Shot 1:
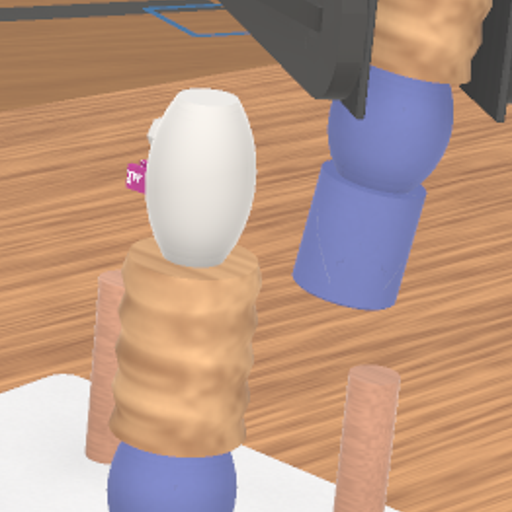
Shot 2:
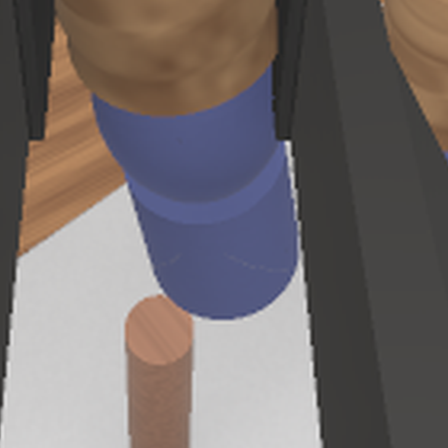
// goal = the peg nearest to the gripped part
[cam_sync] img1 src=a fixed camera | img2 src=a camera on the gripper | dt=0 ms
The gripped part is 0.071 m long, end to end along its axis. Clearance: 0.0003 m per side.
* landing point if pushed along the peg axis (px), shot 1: (333, 378)
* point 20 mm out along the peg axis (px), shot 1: (392, 228)
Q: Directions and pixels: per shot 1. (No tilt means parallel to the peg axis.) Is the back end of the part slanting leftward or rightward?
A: It slants rightward.
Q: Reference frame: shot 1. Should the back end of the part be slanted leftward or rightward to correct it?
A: It should be slanted leftward.
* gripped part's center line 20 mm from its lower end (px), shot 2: (194, 111)
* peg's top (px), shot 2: (159, 329)
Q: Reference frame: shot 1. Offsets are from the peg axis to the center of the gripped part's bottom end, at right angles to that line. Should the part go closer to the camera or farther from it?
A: Farther
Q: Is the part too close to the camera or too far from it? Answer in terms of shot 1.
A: Too close
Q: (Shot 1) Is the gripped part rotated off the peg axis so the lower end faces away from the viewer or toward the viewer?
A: toward
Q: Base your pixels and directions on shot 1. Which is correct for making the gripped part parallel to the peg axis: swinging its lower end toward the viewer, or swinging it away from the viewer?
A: away
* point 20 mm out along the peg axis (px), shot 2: (159, 212)
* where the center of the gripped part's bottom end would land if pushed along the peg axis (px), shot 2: (220, 315)
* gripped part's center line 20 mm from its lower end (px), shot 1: (384, 141)
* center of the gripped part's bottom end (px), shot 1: (343, 289)
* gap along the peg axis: 0.0122 m
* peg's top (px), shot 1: (374, 374)
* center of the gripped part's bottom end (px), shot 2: (225, 247)
